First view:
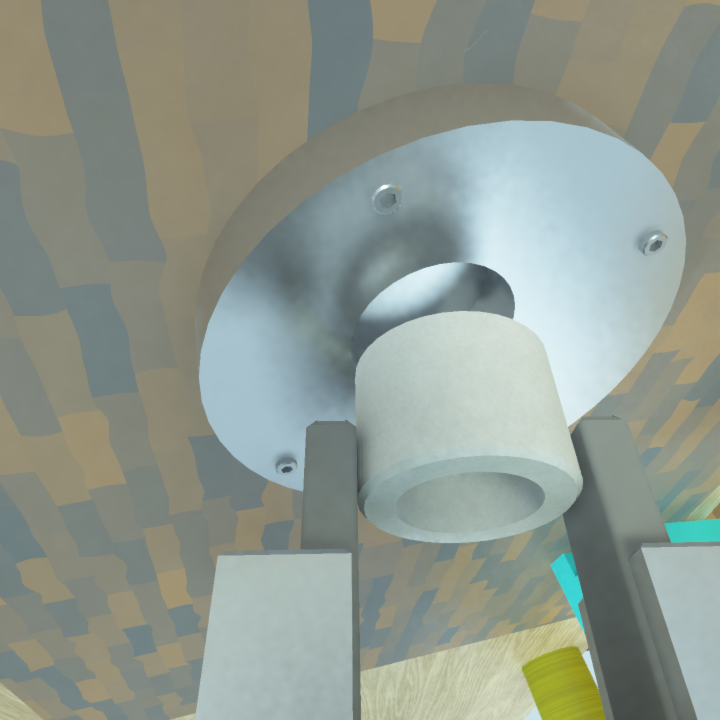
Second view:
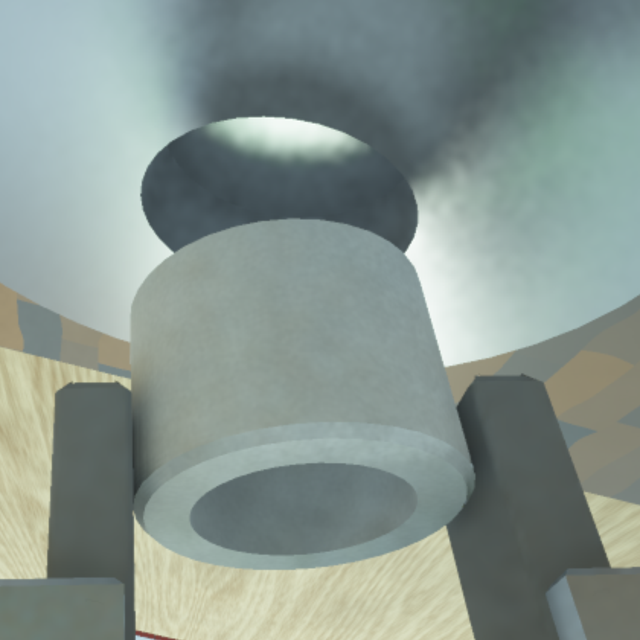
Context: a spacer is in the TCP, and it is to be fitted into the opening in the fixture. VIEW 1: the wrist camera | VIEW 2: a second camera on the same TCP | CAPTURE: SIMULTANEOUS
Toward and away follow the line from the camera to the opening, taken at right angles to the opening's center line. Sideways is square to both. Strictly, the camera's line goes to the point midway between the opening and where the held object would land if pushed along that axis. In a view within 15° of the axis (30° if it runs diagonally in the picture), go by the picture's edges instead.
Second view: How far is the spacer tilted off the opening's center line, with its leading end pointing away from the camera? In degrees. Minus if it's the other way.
4.9
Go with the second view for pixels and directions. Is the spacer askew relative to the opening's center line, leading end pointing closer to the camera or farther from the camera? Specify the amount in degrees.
4.9° farther
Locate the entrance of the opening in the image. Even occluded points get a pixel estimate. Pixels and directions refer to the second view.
(274, 216)
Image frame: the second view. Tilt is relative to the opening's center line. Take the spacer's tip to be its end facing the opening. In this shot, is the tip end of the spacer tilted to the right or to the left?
It's tilted to the left.
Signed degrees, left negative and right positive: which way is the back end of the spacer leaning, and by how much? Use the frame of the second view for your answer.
+13.5°
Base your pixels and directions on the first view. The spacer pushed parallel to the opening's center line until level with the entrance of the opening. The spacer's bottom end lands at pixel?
(426, 326)
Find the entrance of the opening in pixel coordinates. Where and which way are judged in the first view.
(434, 333)
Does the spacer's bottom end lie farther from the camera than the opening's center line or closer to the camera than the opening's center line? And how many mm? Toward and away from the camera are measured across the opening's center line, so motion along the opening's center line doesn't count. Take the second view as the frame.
2.6 mm farther
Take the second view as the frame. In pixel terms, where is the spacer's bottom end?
(273, 316)
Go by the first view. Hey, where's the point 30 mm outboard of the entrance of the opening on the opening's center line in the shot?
(485, 437)
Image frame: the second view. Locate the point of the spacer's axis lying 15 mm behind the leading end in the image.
(287, 412)
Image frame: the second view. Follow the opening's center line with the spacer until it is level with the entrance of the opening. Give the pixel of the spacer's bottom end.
(286, 229)
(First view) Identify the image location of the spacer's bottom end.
(449, 375)
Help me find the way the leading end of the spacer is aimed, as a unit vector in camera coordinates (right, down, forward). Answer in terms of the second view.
[-0.02, -0.79, 0.62]
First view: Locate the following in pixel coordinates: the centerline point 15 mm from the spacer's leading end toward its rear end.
(458, 438)
